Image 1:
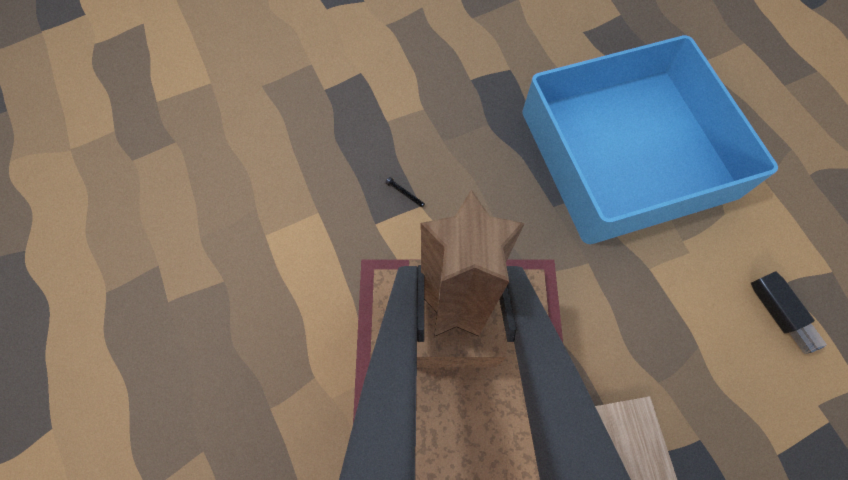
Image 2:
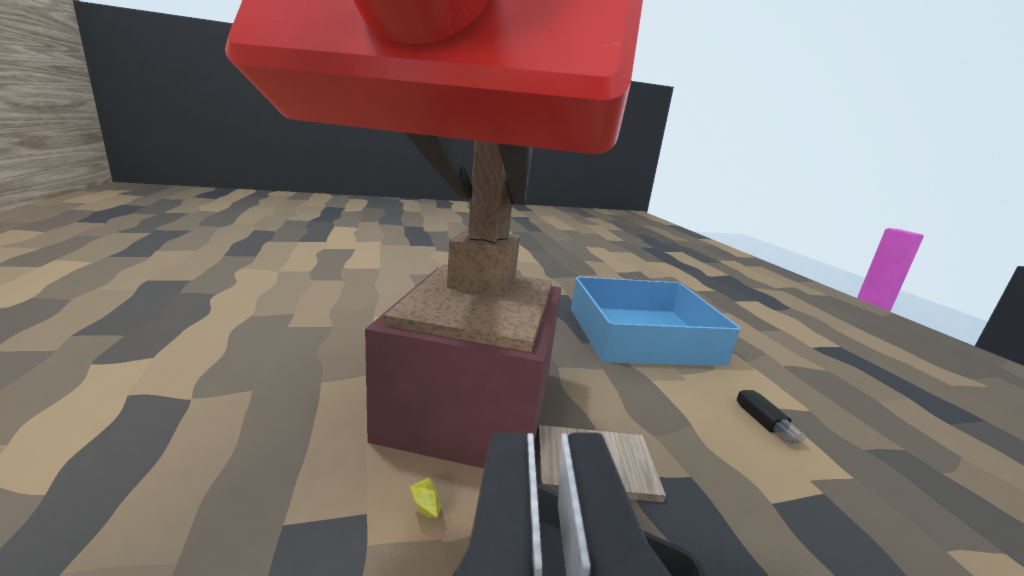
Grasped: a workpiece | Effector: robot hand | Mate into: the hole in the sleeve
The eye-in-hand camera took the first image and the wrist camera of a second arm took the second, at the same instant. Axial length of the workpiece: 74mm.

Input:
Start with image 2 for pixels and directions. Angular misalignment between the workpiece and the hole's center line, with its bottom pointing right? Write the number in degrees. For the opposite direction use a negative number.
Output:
0
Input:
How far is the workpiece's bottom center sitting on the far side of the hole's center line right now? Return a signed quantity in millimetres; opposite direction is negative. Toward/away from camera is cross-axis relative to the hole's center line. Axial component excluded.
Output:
0.0
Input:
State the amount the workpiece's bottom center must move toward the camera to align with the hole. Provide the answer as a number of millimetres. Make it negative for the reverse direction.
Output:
0.0
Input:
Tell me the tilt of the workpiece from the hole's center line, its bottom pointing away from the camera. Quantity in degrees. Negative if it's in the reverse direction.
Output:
0
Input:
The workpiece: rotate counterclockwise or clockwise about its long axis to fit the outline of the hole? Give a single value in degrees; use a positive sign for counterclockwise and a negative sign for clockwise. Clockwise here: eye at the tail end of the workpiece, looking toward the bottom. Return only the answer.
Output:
0
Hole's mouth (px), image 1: [456, 306]
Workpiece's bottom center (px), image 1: [455, 306]
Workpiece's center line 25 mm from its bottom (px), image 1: [460, 289]
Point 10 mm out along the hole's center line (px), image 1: [457, 300]
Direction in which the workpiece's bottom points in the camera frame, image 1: [0.00, 0.38, 0.93]
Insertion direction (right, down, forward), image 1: [0.00, 0.37, 0.93]
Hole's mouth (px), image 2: [486, 237]
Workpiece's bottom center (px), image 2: [486, 237]
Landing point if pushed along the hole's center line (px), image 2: [486, 237]
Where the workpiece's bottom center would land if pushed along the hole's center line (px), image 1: [455, 306]
